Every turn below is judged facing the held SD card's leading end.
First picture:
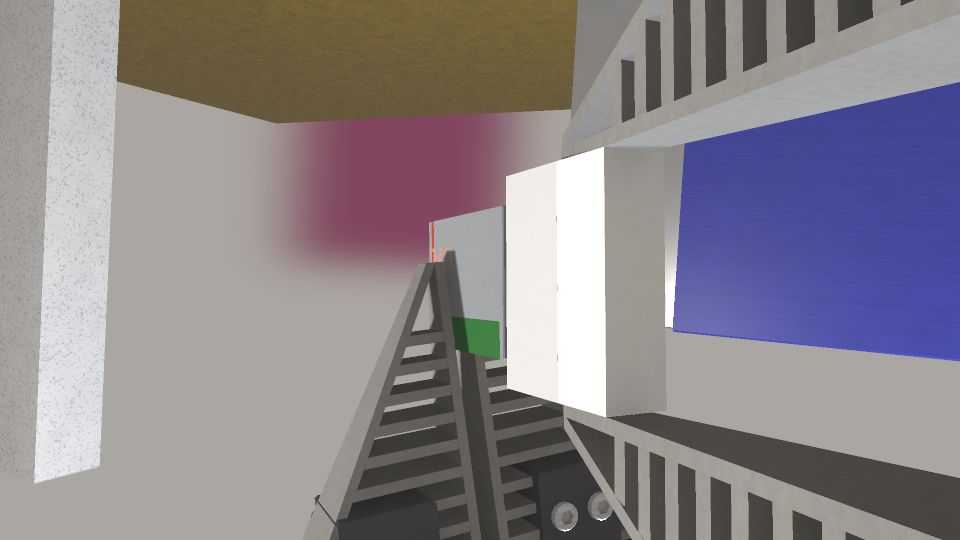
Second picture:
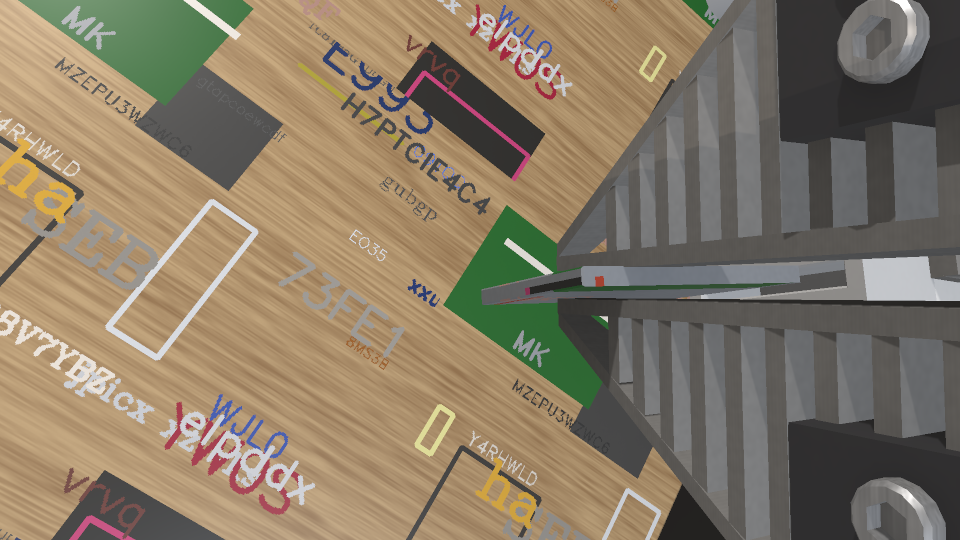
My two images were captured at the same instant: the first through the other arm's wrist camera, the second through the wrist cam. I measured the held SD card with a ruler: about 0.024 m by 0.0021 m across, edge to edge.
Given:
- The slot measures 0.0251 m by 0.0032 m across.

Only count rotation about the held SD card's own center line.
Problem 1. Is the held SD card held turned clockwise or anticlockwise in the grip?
Clockwise
